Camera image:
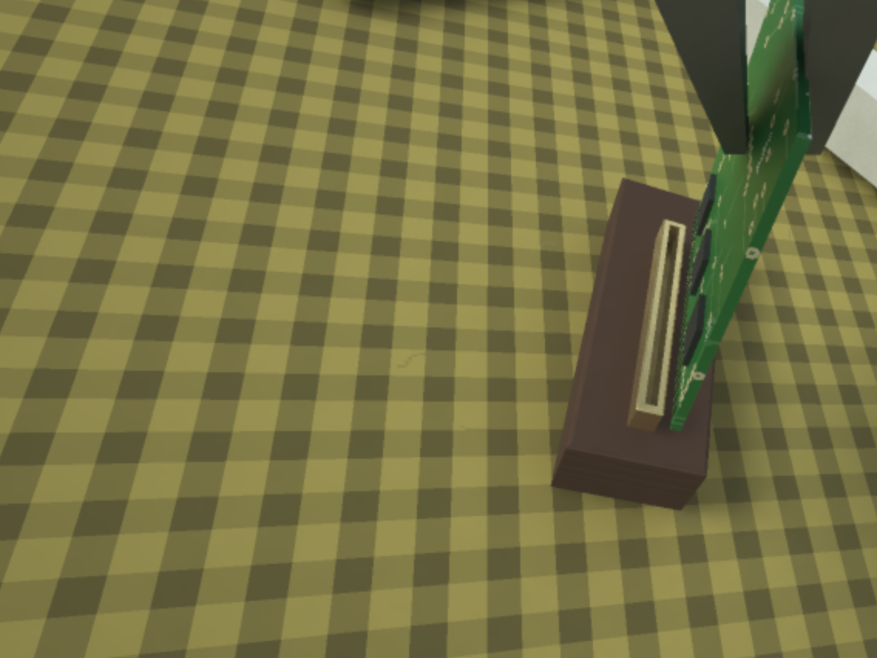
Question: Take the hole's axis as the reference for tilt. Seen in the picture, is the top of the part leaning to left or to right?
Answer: left
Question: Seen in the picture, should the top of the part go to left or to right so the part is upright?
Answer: right
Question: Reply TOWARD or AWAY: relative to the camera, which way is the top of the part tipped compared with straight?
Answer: AWAY
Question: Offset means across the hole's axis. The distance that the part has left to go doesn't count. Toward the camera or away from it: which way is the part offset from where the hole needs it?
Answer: Toward
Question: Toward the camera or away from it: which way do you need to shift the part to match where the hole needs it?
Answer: Away
